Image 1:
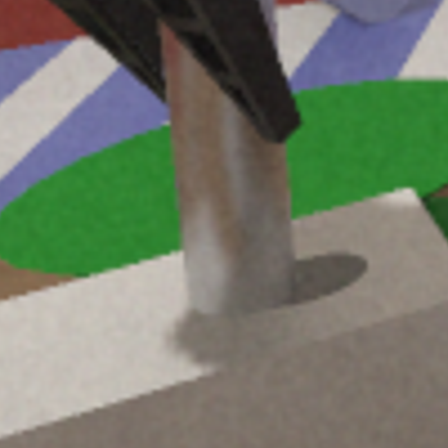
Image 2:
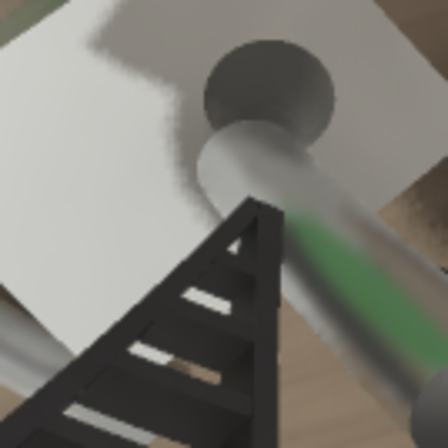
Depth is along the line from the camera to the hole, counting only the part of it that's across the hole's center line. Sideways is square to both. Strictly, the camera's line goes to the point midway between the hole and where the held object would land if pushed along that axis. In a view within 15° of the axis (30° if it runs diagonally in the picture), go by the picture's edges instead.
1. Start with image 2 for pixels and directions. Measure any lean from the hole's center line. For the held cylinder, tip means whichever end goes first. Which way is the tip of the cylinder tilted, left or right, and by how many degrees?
Left, 9 degrees

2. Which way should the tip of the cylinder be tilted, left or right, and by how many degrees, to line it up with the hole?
Right, 9 degrees

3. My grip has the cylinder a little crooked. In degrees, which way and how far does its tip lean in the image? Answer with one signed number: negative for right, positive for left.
9°

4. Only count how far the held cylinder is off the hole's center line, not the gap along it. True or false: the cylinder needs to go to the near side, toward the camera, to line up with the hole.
True

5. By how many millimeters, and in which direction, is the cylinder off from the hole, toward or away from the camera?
7.2 mm away from the camera

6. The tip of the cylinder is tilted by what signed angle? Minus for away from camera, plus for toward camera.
+11°

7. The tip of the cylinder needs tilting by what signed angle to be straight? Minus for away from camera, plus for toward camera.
-11°

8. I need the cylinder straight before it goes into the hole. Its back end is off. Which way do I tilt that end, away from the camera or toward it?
Toward the camera.

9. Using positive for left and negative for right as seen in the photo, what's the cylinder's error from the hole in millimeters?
+7.0 mm

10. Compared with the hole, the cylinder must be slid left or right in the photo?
Right
